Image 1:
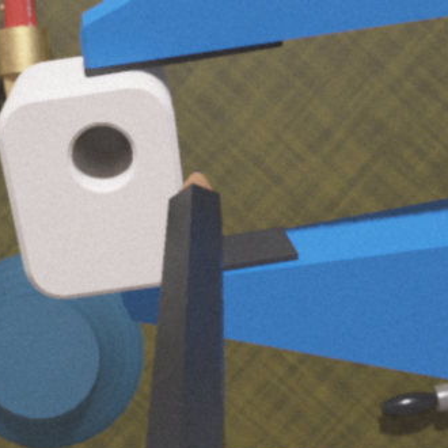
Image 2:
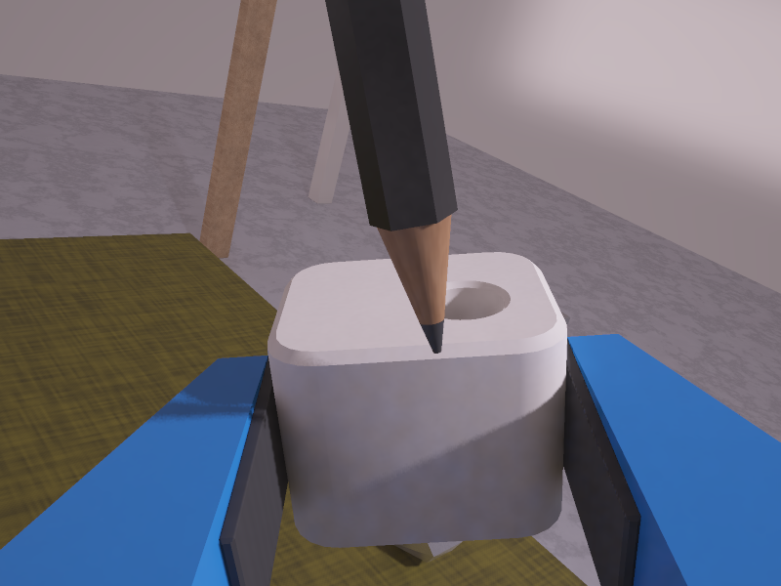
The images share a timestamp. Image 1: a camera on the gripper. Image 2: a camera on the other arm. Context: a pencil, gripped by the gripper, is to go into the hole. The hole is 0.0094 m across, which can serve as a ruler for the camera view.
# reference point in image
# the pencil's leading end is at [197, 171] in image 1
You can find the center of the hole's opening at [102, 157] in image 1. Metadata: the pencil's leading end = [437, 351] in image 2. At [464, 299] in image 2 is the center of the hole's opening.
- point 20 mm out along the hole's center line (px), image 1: [99, 197]
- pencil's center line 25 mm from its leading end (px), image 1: [194, 246]
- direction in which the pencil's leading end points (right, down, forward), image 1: [0.06, -0.58, 0.81]
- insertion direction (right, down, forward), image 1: [-0.02, -0.47, 0.88]
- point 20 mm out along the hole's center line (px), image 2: [458, 127]
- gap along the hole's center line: 1 mm
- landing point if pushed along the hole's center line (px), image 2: [437, 361]
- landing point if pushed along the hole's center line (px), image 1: [196, 169]

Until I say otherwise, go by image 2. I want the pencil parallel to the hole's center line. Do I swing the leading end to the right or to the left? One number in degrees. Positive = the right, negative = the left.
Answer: -7

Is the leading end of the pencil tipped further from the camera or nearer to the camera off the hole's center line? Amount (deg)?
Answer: 5 deg nearer

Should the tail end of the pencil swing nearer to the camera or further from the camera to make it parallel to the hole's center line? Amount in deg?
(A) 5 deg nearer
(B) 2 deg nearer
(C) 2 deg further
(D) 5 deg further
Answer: A

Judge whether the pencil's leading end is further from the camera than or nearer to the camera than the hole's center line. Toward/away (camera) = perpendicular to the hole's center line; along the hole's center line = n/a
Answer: nearer

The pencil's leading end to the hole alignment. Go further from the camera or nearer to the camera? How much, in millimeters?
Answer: 14 mm further

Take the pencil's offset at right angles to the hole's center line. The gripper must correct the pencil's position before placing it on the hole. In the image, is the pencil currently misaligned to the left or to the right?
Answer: To the left

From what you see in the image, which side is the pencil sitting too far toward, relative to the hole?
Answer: The left

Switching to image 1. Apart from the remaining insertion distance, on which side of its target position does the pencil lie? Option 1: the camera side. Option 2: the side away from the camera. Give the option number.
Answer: 2

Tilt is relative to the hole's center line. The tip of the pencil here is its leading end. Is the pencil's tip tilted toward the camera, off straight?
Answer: Yes.

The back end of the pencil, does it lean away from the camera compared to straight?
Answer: Yes
